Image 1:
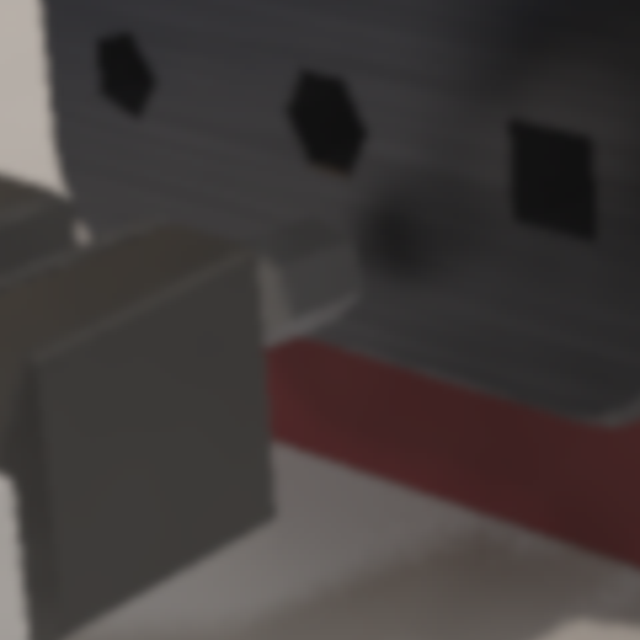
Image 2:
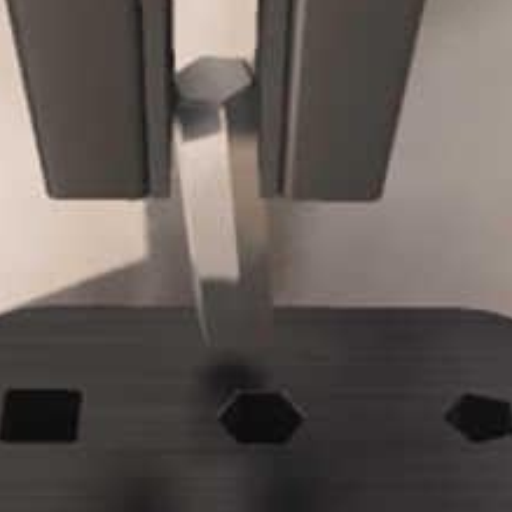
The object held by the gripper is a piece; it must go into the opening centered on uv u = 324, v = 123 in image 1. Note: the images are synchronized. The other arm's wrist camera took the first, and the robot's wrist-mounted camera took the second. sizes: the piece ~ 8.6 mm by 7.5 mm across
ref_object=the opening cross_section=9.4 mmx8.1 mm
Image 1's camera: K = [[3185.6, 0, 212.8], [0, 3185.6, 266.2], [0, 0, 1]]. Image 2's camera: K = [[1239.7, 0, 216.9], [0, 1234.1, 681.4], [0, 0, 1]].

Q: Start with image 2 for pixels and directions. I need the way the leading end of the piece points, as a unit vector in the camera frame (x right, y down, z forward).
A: [0.09, 0.52, 0.85]
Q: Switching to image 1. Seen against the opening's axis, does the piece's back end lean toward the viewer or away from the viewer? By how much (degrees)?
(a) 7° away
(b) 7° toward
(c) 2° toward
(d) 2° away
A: b
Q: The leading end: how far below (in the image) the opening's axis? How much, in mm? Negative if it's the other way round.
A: 10.7
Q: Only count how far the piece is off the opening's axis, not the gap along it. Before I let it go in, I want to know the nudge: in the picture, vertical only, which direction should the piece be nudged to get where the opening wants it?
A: Up
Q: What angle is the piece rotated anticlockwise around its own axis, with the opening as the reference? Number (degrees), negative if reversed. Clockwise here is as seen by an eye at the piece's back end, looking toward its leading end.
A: -16
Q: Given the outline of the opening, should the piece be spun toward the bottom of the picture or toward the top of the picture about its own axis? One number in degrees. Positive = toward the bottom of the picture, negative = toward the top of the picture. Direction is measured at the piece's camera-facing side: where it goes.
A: -16
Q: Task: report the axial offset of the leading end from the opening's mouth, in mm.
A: 3.4
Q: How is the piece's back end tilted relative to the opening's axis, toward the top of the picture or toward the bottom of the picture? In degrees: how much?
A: 2° up
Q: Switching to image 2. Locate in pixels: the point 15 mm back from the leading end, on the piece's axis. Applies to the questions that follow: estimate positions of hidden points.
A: (225, 214)
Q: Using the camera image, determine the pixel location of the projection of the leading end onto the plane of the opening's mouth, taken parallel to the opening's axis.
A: (235, 352)
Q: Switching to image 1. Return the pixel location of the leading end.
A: (327, 266)
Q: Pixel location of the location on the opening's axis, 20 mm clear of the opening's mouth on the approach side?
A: (143, 193)
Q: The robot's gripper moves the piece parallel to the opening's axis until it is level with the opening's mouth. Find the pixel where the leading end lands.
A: (356, 253)
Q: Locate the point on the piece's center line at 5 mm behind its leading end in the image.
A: (287, 281)
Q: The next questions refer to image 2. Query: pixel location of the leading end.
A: (235, 327)
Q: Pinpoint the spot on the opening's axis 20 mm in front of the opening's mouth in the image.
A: (268, 257)
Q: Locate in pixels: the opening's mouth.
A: (261, 416)
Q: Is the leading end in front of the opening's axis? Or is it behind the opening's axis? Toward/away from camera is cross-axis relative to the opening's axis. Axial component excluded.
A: Behind
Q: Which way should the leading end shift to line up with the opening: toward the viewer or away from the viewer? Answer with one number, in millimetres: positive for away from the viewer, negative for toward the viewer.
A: -10.6
